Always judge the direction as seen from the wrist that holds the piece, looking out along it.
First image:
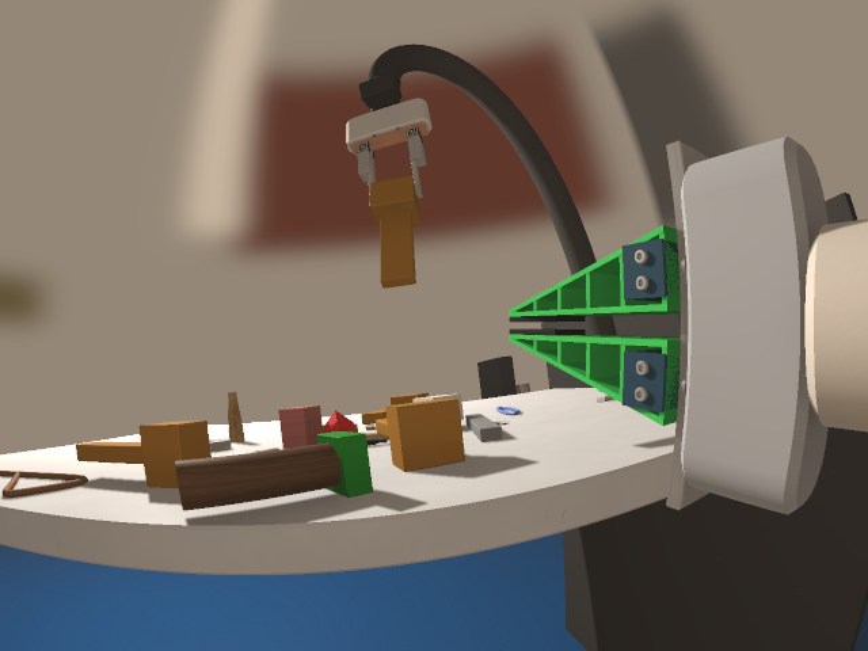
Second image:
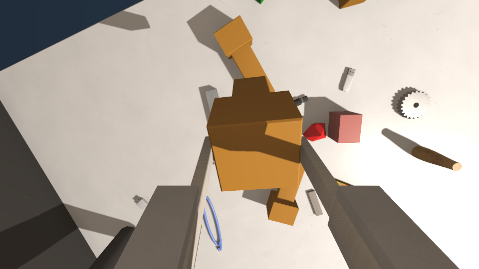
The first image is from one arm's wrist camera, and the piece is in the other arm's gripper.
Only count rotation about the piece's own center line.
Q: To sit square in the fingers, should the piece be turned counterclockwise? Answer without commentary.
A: no
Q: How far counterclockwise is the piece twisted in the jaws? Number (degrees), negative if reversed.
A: 7
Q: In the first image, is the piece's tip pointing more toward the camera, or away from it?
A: toward
